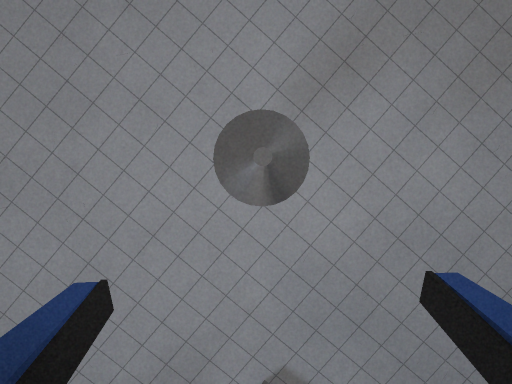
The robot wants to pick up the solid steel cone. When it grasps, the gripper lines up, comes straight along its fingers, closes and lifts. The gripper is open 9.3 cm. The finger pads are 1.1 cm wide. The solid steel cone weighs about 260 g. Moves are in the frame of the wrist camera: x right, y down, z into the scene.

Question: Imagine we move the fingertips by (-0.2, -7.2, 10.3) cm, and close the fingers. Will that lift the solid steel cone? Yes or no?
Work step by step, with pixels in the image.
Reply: Open fingertips: (189, 130) and (327, 128)
Their height above the table: 2.2 cm
Way in: clear.
Between the pads: nothing. They close 0.6 cm to the side of it.
Answer: No

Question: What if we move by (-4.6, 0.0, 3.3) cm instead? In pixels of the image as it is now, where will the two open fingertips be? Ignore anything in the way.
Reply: (42, 264) and (265, 259)

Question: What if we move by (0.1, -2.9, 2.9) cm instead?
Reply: (153, 195) and (381, 191)
